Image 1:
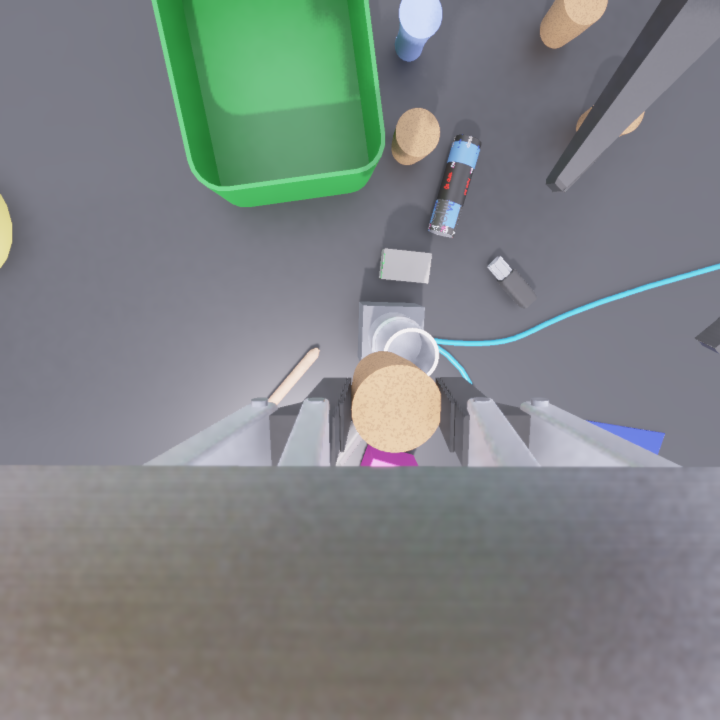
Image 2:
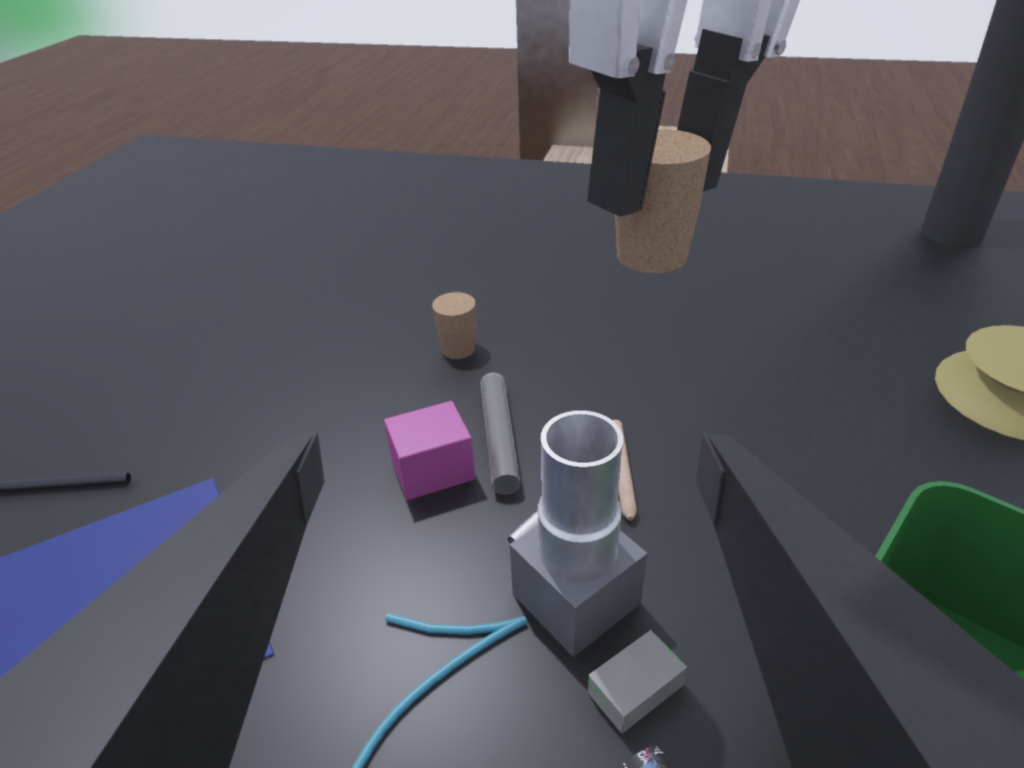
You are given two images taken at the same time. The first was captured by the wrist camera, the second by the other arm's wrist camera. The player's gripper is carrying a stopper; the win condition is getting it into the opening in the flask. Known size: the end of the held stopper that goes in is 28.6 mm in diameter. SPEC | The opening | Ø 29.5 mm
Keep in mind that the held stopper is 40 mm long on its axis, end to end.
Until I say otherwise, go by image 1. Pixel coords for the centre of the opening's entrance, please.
(411, 356)

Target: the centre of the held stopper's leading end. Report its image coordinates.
(382, 379)

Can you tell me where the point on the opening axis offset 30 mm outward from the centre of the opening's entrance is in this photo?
(422, 367)

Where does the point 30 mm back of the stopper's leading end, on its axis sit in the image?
(393, 401)

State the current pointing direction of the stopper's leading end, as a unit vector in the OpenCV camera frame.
[-0.10, -0.22, 0.97]

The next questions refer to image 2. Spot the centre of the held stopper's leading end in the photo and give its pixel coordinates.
(651, 255)

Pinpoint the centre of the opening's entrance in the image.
(581, 437)

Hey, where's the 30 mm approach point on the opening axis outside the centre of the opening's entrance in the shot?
(583, 379)

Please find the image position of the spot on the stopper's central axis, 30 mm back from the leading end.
(659, 174)

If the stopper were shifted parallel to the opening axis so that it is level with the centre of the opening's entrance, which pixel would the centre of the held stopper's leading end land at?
(636, 414)

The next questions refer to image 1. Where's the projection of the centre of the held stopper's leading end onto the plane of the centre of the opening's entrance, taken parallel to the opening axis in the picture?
(365, 347)

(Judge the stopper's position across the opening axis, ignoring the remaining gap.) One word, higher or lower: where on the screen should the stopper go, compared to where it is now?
lower

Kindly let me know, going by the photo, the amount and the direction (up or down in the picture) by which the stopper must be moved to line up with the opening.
Down, 5.6 mm

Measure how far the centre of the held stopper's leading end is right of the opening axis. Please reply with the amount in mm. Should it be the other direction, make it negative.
-26.8
